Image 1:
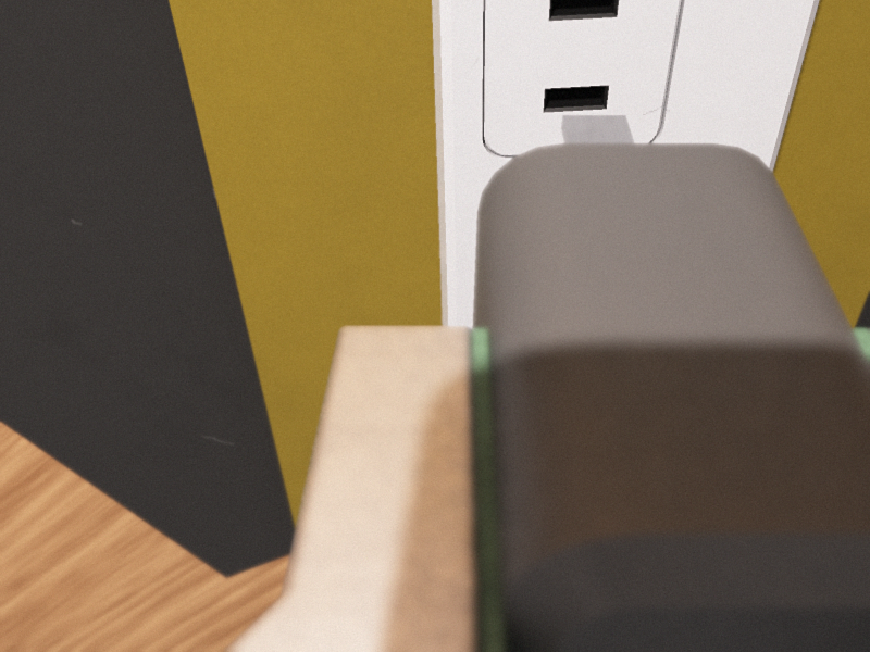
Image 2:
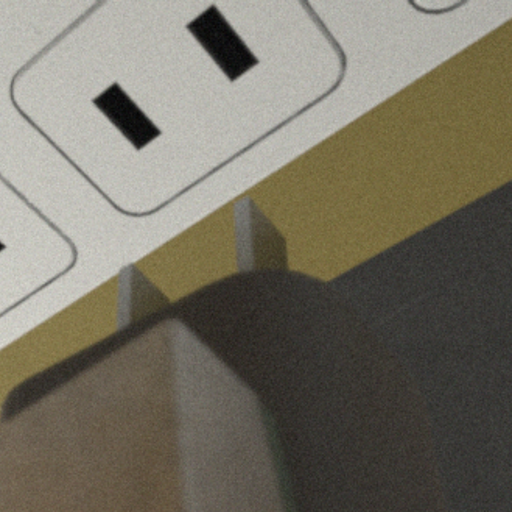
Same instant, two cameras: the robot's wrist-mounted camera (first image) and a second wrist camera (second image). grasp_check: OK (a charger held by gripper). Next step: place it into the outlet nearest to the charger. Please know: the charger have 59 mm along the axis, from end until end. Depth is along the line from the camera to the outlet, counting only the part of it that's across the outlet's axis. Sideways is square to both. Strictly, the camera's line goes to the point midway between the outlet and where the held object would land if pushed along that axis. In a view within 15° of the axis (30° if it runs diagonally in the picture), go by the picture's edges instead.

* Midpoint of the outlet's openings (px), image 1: [579, 53]
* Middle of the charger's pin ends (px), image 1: [585, 173]
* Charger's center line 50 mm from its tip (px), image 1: [681, 588]
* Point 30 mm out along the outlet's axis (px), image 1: [628, 197]
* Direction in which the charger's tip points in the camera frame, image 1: [0.00, -0.67, 0.74]
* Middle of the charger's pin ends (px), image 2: [200, 251]
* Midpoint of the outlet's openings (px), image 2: [173, 82]
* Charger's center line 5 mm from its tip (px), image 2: [200, 289]
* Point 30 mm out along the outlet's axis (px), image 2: [176, 261]
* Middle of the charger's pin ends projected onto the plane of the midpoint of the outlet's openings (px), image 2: [194, 104]
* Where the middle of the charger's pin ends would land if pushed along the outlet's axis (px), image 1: [551, 56]
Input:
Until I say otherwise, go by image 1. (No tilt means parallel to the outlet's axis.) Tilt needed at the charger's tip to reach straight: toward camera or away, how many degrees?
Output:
Toward, 4°
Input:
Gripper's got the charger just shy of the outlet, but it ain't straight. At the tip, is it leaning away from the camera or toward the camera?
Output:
Away
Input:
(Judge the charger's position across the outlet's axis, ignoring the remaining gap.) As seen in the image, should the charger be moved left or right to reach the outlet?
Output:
Right
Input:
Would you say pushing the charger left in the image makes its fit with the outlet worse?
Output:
Yes
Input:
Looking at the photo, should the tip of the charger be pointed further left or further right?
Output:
It should be pointed further left.
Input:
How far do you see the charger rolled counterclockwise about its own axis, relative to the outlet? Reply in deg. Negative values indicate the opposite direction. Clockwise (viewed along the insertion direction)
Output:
-2
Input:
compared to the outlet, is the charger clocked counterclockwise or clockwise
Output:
clockwise
